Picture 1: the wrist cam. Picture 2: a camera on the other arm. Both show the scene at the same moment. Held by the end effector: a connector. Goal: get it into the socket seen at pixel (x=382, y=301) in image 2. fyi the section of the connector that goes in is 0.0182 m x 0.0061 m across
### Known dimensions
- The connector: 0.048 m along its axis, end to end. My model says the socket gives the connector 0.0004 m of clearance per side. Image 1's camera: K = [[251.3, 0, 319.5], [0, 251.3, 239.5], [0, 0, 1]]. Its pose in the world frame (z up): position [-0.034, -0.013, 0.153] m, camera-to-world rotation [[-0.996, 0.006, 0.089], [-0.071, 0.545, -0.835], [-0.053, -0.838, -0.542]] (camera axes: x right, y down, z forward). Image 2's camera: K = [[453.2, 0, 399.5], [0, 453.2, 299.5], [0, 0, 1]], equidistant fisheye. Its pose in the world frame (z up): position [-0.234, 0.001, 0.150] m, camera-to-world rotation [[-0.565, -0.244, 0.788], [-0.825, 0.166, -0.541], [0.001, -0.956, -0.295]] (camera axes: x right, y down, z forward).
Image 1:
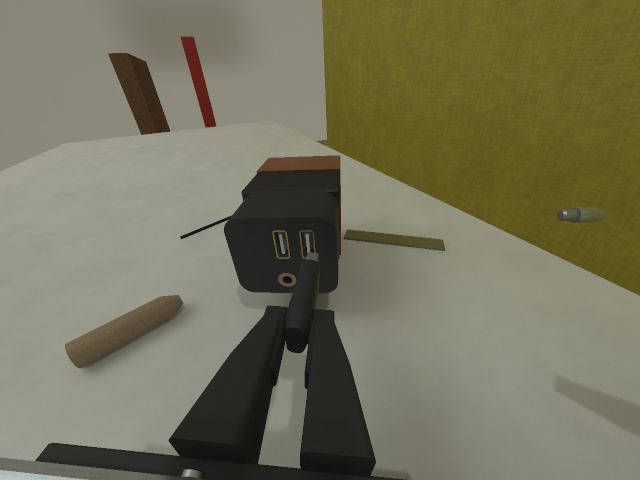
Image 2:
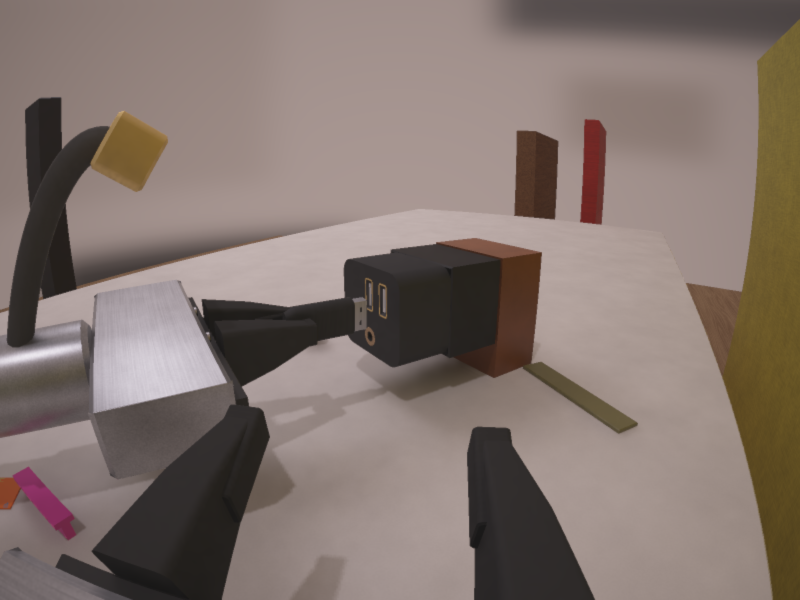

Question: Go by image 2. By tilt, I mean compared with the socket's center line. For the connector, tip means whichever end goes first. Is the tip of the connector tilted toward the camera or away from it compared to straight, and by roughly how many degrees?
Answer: Toward the camera, 3.0°
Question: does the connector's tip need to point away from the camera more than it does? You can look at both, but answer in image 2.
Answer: yes
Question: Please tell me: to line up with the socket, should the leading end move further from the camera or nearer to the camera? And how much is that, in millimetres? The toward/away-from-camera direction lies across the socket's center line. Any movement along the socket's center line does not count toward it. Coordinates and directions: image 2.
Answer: 3 mm further
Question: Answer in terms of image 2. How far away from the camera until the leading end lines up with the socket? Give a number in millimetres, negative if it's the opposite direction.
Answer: 3
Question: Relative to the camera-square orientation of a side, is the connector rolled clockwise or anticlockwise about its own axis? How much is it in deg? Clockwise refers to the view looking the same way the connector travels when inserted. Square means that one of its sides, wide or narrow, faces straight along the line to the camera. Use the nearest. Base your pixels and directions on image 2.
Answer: 25.7 deg clockwise
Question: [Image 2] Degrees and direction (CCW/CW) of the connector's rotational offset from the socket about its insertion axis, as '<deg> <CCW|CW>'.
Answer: 4.9 CW
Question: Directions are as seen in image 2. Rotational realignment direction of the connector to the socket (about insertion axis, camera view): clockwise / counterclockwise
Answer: counterclockwise
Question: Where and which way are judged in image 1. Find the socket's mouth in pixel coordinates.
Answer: (307, 245)
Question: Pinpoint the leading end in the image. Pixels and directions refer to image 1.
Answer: (313, 265)
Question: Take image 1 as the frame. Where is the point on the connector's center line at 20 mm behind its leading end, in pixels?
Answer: (307, 290)
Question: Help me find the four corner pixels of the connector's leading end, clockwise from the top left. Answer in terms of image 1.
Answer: (307, 251), (318, 253), (318, 278), (307, 277)
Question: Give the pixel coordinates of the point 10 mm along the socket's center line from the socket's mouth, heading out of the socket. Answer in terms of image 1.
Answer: (305, 254)
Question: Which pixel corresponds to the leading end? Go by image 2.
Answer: (364, 313)
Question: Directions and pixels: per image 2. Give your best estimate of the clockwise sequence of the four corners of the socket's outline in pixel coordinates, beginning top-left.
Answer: (379, 284), (385, 287), (385, 317), (379, 314)
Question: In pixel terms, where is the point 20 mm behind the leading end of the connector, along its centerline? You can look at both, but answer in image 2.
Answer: (332, 319)
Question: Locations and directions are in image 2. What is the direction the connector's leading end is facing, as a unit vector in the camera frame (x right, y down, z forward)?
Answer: [0.86, -0.15, 0.50]
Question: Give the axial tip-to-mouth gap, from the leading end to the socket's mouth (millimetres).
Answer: 15
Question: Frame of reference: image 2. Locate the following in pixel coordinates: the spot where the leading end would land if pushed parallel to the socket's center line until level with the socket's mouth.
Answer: (386, 308)
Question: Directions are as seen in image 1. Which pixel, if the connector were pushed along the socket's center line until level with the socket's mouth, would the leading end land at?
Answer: (315, 249)
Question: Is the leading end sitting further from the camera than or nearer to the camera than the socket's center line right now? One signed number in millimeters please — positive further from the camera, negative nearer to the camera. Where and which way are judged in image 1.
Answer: 3
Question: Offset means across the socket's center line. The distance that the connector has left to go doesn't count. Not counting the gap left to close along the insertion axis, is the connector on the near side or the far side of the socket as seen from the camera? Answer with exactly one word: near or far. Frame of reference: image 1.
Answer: far
